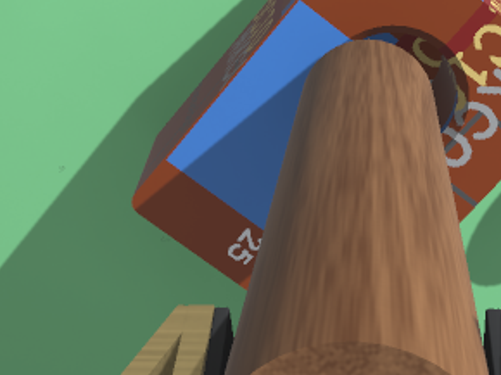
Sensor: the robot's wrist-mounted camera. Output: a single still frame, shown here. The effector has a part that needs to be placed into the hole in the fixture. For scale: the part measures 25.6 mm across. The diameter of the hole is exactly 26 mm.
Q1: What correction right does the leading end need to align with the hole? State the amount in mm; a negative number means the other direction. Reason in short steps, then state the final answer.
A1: Leading end at (367,104), hole at (391,99)
Gap along the axis ≈ 2.4 mm
Pushed straight in, it lands at (366,99)
Its miss has a component of 25.0 px left
Scale that way ≈ 5.15 px/mm
Offset = 25.0 / 5.15 = 4.9 mm
Answer: 4.9
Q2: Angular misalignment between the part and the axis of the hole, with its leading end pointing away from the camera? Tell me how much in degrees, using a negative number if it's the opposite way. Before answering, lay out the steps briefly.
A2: Leading end at (367,104)
50 mm back along its center line: (363,196)
If it were straight, that would be at (381,225)
The difference has a component of 30.2 px closer to the camera
At about 6.16 px/mm, that's 30.2 / 6.16 = 4.9 mm
Its rear end leans asin(4.9 / 50) = 6° that way, so its leading end points farther from the camera
Answer: 6
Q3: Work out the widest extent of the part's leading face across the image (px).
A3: 133 px
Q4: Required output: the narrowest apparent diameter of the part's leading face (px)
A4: 127 px
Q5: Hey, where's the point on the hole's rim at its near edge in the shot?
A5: (382,36)
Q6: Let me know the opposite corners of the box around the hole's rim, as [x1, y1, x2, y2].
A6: [325, 35, 458, 160]
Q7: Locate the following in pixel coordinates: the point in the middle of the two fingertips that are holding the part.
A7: (358,350)
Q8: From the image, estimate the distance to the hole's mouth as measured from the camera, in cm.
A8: 20.3 cm
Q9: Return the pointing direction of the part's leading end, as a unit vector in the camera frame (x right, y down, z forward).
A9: [0.08, -0.23, 0.97]
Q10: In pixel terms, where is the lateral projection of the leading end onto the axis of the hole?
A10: (392,103)
